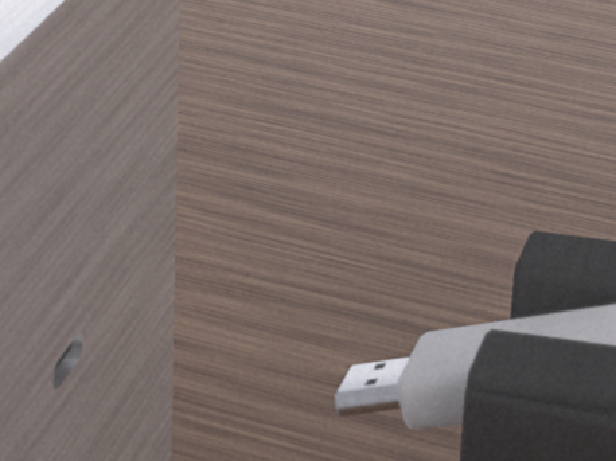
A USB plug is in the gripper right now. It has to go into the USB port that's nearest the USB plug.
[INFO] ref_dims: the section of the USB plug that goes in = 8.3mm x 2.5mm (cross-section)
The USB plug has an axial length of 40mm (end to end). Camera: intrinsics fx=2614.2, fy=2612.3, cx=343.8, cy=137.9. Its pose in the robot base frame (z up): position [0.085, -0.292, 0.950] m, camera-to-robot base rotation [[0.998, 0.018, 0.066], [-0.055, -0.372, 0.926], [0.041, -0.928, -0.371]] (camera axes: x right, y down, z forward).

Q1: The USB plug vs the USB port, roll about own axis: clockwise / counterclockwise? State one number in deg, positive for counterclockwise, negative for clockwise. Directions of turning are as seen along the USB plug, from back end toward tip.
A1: -2.3
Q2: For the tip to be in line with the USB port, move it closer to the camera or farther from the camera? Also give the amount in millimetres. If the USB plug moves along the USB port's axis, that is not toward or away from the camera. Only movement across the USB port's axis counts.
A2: 0.4 mm closer
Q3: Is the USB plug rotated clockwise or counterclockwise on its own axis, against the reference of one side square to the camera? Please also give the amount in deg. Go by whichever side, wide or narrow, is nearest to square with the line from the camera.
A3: 21.6 degrees counterclockwise
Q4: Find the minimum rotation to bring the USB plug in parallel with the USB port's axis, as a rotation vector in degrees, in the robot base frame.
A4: [5, 17, 0]
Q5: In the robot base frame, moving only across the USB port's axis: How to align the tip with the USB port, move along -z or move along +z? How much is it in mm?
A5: 0.6 mm -z
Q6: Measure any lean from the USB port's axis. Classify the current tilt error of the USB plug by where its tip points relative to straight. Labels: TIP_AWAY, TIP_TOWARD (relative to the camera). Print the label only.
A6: TIP_AWAY
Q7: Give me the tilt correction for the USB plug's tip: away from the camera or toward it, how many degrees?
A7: Toward the camera, 8.2°
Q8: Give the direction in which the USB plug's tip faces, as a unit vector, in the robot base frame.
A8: [-0.92, 0.26, -0.30]
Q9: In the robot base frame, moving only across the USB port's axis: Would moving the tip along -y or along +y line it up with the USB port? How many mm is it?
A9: 0.7 mm -y
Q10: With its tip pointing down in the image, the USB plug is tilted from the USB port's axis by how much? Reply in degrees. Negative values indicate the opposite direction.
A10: 15.2
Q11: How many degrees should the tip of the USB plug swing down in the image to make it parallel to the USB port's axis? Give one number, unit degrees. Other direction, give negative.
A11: -15.2
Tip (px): (345, 390)
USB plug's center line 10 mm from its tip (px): (446, 376)
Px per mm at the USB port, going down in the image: 10.4
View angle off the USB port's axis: 73.6 degrees
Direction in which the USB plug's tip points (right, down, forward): [-0.94, 0.16, 0.29]
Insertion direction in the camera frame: [-0.97, -0.12, 0.19]
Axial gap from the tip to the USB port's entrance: 27.2 mm
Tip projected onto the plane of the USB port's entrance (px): (70, 352)
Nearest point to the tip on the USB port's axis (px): (343, 400)
